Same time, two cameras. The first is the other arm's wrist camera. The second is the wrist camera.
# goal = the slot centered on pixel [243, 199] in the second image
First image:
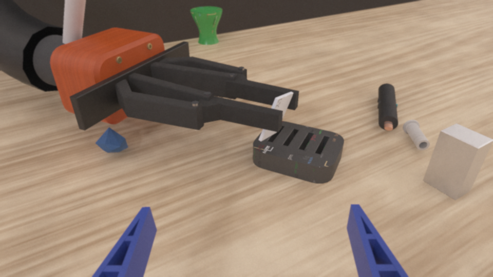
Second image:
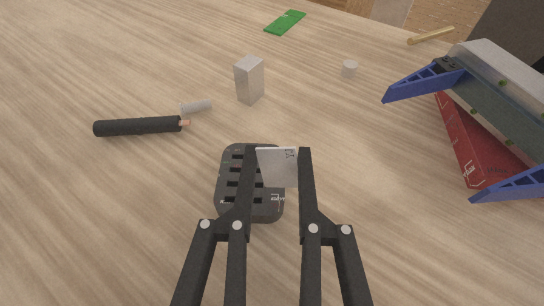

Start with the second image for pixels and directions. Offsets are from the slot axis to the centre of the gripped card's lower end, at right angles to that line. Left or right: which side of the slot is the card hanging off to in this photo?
right
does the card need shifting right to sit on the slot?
no
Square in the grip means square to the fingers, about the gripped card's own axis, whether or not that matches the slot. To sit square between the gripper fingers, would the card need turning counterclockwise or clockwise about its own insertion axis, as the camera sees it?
Counterclockwise
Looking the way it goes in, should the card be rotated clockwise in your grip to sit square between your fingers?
No
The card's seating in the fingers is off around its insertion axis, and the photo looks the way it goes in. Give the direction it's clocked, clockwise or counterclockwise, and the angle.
clockwise, 9°
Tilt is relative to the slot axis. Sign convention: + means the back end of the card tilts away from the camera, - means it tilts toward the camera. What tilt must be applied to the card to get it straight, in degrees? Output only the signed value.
-17
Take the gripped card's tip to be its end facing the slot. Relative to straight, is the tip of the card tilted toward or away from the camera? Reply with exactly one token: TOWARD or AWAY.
TOWARD
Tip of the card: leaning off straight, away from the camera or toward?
Toward
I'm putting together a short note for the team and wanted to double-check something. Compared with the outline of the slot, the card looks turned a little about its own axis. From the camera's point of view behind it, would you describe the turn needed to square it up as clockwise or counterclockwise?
Counterclockwise
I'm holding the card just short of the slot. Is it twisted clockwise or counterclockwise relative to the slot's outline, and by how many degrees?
Clockwise, 7 degrees.
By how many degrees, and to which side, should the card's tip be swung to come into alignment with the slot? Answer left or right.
9 degrees, left
